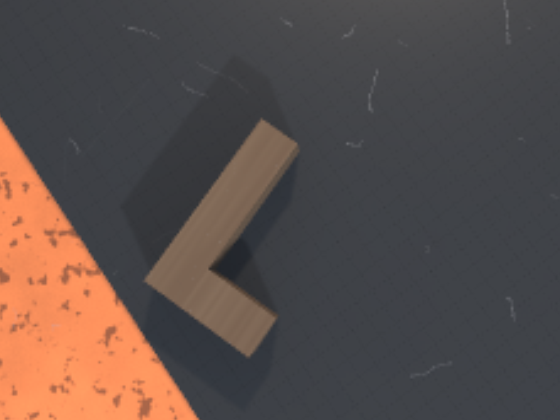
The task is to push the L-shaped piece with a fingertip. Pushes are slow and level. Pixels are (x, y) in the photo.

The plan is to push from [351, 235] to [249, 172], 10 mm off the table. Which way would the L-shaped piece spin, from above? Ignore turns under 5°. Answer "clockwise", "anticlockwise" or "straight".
anticlockwise
